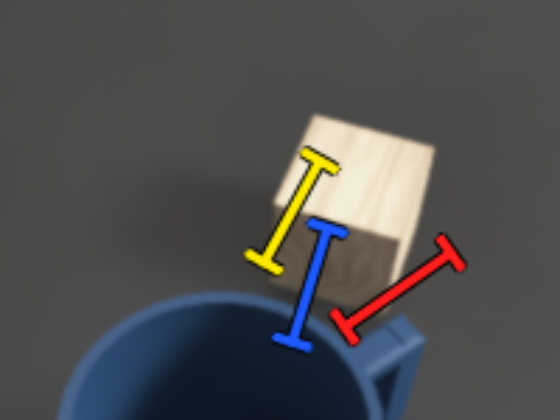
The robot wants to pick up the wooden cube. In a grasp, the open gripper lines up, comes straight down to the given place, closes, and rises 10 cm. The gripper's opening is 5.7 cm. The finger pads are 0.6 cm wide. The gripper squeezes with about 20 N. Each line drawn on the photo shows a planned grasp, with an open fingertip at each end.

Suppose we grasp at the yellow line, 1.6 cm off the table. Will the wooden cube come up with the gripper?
Yes
